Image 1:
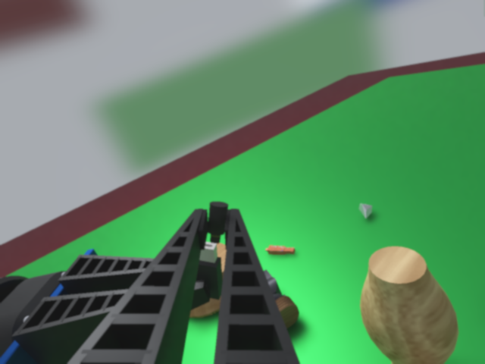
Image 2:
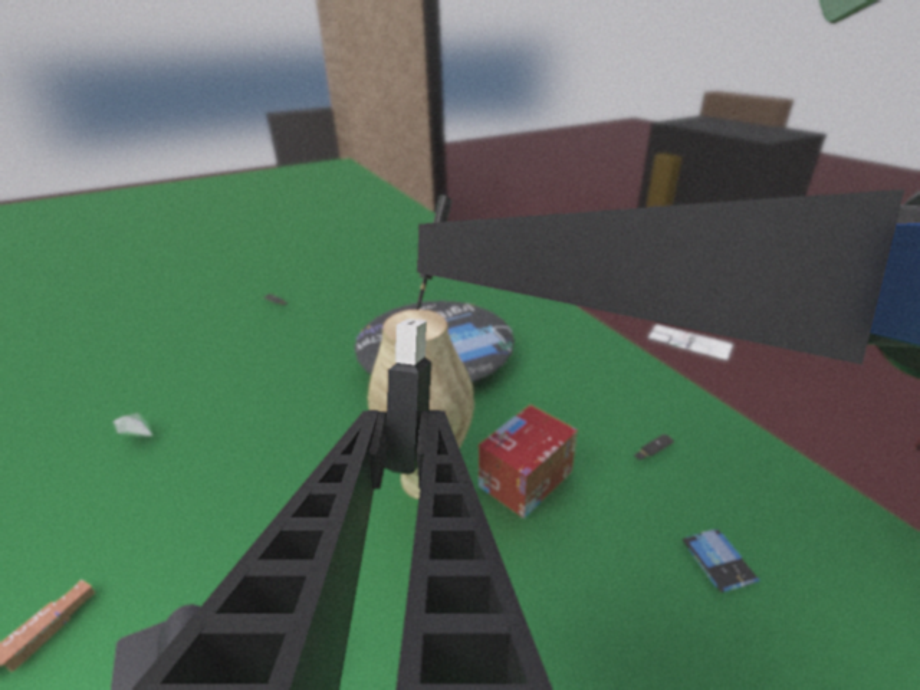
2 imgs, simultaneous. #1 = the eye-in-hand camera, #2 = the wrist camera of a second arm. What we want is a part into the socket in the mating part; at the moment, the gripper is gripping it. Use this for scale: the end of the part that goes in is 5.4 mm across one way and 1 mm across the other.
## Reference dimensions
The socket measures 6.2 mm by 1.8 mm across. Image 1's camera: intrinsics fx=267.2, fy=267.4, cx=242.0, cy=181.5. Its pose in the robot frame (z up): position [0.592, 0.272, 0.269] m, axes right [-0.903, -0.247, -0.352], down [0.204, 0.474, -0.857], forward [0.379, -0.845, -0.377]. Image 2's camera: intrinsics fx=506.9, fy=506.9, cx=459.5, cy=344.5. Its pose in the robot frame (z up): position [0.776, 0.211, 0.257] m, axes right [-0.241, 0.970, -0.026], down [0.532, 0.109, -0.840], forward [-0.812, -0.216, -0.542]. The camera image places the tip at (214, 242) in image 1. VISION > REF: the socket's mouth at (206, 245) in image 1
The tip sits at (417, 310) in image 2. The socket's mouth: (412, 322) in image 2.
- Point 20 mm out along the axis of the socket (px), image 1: (204, 215)
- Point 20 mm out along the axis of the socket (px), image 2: (415, 242)
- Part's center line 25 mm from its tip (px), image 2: (441, 216)
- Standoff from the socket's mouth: 2.5 mm
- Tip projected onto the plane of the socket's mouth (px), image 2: (417, 319)
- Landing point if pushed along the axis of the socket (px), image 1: (215, 246)
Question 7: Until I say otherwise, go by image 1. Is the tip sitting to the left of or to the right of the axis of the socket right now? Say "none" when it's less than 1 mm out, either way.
Right
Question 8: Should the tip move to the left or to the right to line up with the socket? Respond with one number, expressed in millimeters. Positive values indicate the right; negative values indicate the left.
-4.3
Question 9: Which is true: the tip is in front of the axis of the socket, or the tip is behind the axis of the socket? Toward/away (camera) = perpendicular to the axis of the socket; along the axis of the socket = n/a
In front
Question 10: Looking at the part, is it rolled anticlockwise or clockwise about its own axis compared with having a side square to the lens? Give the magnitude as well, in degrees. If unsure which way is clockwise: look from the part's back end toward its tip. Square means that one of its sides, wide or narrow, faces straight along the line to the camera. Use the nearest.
Hard to tell from this view: somewhere between 10° clockwise and 24° anticlockwise. I'd look again from closer, or from another side.
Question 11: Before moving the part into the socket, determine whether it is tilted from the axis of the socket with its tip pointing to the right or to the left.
Left
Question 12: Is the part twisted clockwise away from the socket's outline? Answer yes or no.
No
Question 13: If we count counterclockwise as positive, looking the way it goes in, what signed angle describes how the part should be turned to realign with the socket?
-13°
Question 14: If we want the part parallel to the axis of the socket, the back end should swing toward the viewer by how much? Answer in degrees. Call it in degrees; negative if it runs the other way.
-13
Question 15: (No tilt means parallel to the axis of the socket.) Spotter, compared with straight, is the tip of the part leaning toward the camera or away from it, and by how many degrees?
Away from the camera, 13°
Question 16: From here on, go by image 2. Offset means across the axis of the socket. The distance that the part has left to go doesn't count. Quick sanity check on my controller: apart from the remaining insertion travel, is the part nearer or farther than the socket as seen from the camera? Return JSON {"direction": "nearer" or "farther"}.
{"direction": "farther"}
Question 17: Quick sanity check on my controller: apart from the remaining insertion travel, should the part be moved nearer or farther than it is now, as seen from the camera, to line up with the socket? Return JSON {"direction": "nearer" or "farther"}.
{"direction": "nearer"}
